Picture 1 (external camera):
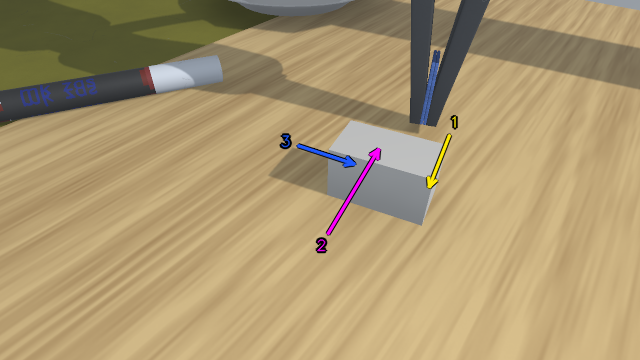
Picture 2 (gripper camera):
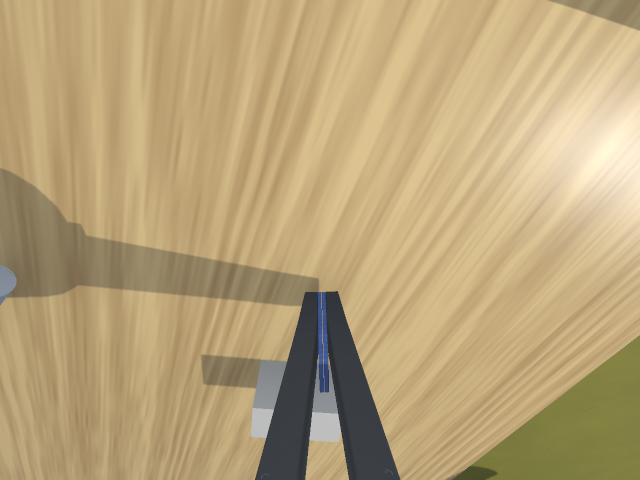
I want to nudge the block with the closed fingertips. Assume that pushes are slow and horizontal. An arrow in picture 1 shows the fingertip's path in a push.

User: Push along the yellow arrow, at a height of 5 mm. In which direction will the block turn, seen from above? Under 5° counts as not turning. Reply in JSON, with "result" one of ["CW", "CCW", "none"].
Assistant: {"result": "CW"}
